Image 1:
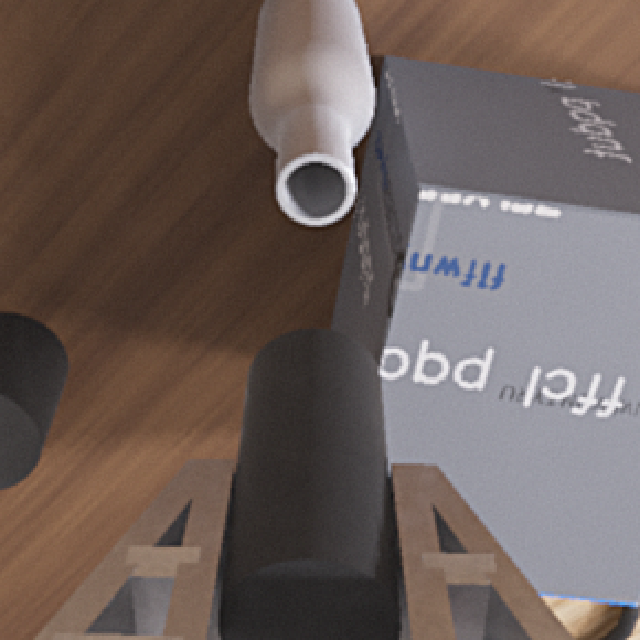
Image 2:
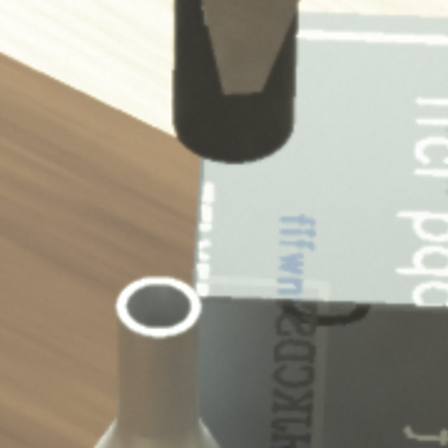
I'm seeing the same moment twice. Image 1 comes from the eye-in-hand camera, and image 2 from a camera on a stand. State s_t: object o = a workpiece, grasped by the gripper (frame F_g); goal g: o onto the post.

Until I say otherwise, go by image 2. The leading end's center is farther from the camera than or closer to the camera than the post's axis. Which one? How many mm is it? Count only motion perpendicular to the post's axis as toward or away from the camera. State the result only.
0.4 mm farther
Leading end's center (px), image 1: (314, 383)
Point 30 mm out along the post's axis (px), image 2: (159, 120)
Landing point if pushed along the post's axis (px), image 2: (228, 304)
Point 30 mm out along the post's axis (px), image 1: (320, 317)
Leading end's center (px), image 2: (233, 122)
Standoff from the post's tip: 29.5 mm
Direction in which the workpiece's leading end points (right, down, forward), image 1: [0.02, -0.44, 0.90]
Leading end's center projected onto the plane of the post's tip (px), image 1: (310, 249)
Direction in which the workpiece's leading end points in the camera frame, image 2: [-0.04, 0.63, 0.77]
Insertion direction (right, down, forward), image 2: [-0.03, 0.65, 0.76]
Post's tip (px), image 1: (315, 190)

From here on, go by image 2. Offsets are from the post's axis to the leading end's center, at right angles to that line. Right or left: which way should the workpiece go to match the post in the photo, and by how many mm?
Left, 8.5 mm

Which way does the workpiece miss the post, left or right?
right
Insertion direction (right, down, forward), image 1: [-0.01, -0.44, 0.90]
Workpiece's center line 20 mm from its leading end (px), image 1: (311, 520)
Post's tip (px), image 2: (158, 306)
